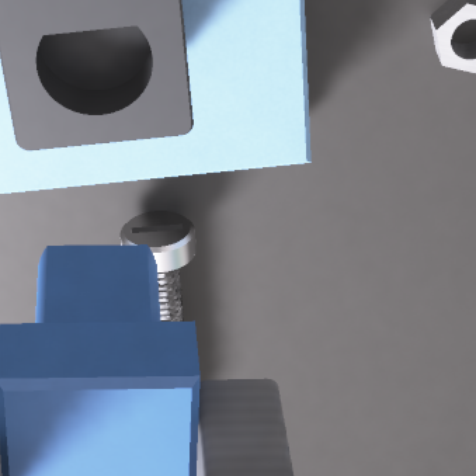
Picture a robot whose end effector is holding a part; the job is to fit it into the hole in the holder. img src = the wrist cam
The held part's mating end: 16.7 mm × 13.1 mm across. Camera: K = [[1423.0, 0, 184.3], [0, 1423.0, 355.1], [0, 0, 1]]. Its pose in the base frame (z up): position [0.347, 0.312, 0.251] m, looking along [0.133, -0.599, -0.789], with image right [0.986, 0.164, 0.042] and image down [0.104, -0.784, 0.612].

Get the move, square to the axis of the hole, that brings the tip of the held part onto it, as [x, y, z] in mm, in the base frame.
[-2.4, 13.1, 0.0]

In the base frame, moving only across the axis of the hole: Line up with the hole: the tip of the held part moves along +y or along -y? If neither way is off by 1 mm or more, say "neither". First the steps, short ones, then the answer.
Move right ≈ -0.9 mm, along [0.99, 0.11, 0.00]
Move to the far side ≈ -13.3 mm, along [0.11, -0.99, 0.00]
y: -0.9 × 0.11 + -13.3 × -0.99 = 13.1 mm
=> +y

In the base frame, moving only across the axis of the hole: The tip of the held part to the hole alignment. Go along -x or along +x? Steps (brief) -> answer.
Move right ≈ -0.9 mm, along [0.99, 0.11, 0.00]
Move to the far side ≈ -13.3 mm, along [0.11, -0.99, 0.00]
x: -0.9 × 0.99 + -13.3 × 0.11 = -2.4 mm
=> -x

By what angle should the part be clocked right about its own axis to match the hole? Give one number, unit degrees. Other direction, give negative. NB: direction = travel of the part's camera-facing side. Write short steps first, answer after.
Across its tip, its midline runs from (43, 271) to (151, 269)
Matched to the hole, that would run from (44, 276) to (151, 264)
So it's rolled about 7° right
=> -7

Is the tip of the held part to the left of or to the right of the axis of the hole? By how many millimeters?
0.9 mm right

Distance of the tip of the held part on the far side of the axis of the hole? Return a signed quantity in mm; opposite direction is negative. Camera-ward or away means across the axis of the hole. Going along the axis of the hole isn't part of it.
+13.3

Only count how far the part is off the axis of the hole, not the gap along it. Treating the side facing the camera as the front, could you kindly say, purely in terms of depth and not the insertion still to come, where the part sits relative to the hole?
Behind it

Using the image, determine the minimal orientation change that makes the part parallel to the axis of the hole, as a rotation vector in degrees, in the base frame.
[0, -1, 0]

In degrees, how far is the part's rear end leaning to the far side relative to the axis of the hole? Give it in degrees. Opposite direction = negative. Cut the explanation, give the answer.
0
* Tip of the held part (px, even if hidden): (97, 270)
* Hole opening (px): (94, 63)
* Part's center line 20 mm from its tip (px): (98, 359)

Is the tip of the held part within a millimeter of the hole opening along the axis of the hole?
No
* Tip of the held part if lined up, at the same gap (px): (92, 188)
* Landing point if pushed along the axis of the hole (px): (99, 138)
